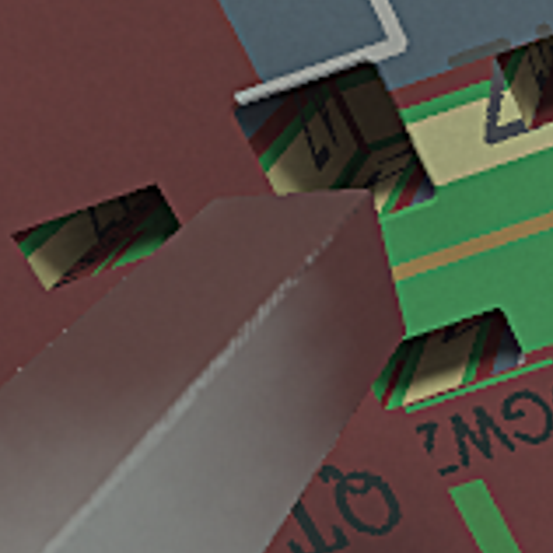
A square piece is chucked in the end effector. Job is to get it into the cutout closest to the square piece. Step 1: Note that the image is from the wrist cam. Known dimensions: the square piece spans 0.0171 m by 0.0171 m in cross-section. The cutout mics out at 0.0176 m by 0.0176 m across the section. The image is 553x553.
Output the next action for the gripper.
Swing the square piece's tail end 6° to the right, pivoting on its tip. Roll it 14° anticlockwise, as seen from its tail end. Move the square piece 1.5 mm to the left and 5.4 mm toward the top of the picture. Then slide it straight in.
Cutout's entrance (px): [336, 155]
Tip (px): [312, 268]
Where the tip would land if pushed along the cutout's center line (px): [356, 198]
